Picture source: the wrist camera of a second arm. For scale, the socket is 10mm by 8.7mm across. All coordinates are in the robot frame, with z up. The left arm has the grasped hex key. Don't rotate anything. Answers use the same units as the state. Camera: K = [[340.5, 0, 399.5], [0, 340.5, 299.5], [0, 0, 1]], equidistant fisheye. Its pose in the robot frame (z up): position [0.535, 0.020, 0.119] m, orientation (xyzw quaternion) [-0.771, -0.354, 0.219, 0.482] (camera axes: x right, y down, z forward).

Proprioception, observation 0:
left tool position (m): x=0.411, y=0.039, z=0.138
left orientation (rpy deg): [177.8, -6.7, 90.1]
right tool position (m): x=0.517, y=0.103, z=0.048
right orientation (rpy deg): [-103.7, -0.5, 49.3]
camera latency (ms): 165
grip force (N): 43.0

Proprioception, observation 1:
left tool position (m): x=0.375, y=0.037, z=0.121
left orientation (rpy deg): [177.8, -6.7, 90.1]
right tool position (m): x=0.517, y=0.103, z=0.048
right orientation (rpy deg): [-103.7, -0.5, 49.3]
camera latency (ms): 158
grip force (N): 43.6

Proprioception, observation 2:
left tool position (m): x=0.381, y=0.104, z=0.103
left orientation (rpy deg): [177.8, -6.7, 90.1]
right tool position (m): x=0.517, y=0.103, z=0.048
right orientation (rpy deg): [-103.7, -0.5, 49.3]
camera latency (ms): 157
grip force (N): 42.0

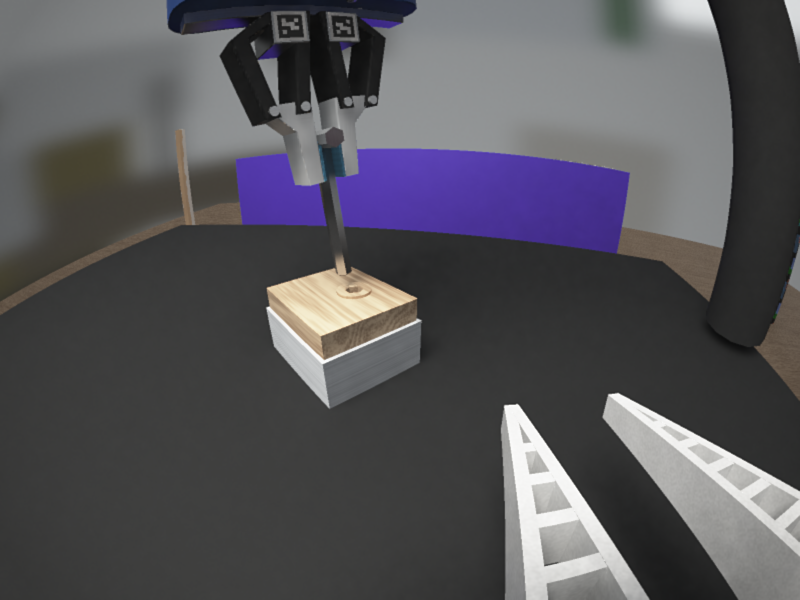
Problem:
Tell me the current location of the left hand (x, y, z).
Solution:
x=0.381, y=0.104, z=0.103
